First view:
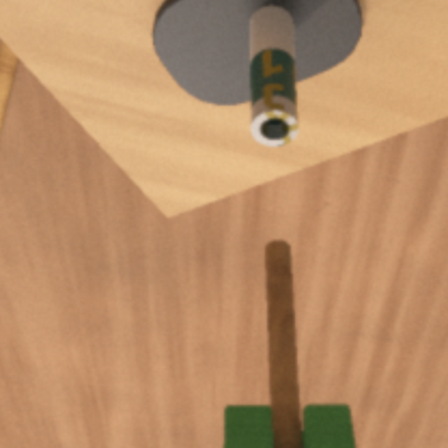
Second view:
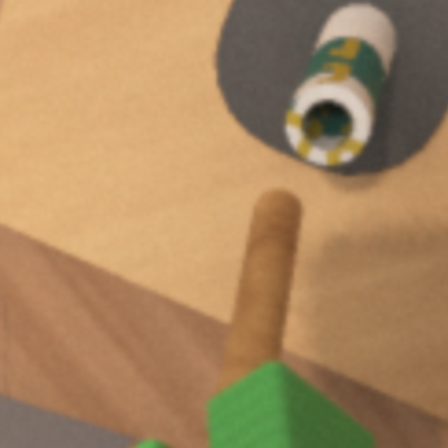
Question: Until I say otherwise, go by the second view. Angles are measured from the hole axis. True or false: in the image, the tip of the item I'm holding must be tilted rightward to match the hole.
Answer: True
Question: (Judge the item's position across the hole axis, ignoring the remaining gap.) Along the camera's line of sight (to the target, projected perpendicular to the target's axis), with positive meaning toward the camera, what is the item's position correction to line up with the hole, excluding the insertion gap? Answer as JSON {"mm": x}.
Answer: {"mm": -1.0}
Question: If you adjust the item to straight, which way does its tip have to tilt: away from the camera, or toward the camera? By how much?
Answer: Away from the camera, 4 degrees
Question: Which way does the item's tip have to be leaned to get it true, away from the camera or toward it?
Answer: Away
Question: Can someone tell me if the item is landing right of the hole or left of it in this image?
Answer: It's landing left of it.
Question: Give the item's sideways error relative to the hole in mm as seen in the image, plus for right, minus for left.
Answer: -1.5 mm
